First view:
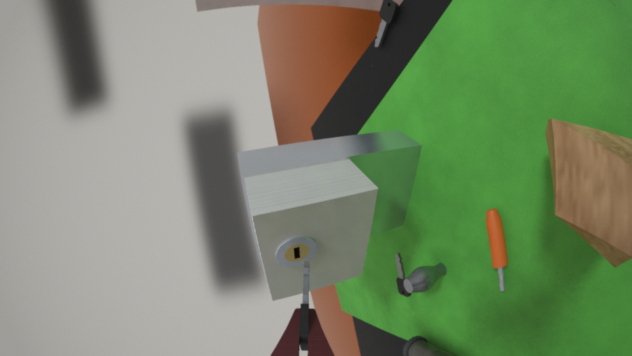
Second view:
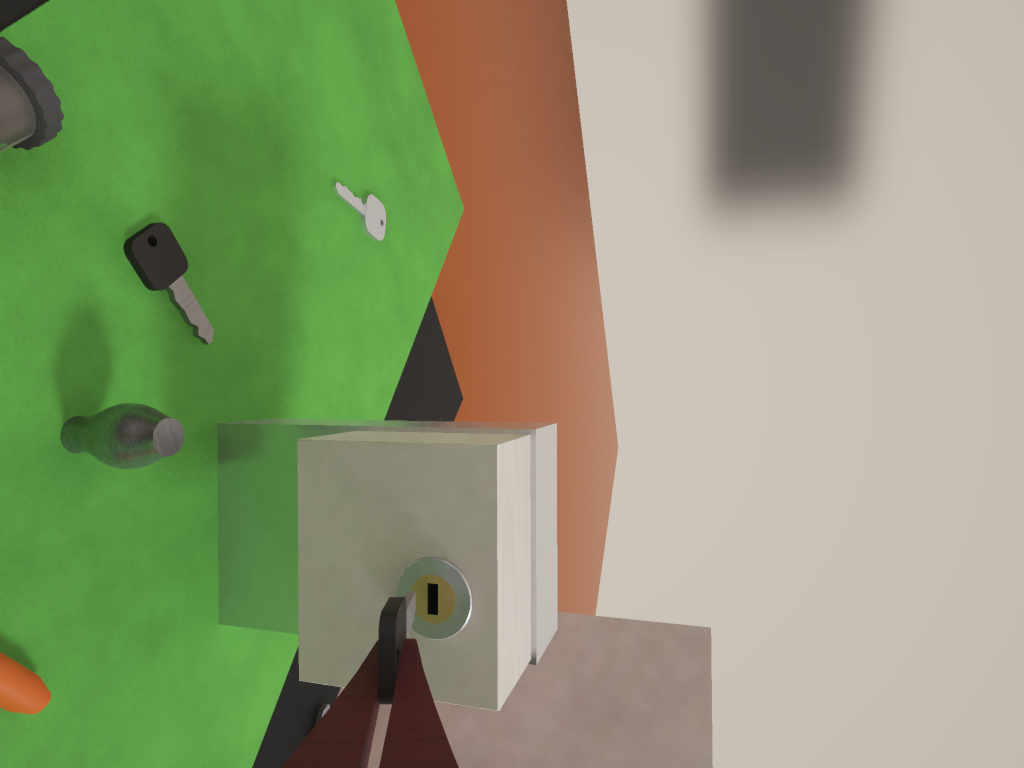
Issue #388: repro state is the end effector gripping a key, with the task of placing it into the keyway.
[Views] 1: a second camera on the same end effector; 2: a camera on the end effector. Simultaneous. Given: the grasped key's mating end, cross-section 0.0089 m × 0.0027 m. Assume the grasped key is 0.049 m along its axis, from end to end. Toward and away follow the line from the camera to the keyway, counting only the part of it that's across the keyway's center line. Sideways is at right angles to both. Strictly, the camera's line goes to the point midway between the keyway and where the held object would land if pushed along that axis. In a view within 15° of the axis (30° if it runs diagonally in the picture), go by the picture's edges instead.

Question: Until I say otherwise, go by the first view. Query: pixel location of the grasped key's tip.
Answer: [306, 262]

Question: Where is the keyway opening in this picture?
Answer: [296, 253]

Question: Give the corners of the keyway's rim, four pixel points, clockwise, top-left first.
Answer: [293, 248], [299, 246], [300, 257], [294, 259]

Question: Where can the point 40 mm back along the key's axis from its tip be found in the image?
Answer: [304, 330]

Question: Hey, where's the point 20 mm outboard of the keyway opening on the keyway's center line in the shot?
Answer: [307, 280]

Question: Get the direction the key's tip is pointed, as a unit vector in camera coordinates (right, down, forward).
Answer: [0.00, -0.60, 0.80]

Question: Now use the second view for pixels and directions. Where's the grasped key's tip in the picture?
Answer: [411, 604]

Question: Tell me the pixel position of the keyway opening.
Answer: [432, 599]

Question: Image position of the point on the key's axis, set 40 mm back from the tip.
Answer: [392, 649]

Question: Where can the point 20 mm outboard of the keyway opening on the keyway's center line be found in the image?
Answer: [402, 623]

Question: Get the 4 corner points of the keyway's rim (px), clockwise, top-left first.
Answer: [427, 583], [437, 584], [437, 615], [427, 614]

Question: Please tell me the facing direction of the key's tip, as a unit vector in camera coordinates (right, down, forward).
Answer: [-0.05, 0.08, 1.00]

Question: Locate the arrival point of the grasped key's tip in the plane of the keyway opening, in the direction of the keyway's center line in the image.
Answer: [422, 595]

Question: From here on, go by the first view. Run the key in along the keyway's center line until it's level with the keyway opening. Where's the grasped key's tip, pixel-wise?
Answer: [302, 252]

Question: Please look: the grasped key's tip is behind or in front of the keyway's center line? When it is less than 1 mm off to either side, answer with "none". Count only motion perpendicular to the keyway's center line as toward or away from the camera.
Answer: behind

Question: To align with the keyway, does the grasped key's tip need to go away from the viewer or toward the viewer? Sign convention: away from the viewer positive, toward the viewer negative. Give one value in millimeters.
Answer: -1

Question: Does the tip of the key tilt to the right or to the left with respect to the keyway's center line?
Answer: right

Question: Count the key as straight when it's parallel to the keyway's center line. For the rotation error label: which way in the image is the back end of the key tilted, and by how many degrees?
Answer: Left, 20°

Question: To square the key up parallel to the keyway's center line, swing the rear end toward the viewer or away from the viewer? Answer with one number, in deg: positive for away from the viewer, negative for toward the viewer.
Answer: -1

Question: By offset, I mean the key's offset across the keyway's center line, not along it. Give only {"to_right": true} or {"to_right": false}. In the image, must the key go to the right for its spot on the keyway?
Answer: {"to_right": false}

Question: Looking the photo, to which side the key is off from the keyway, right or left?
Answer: Right

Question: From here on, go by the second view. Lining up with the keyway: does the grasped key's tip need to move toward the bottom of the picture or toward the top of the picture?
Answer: down

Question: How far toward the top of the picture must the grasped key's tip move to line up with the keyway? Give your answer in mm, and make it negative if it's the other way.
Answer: -3
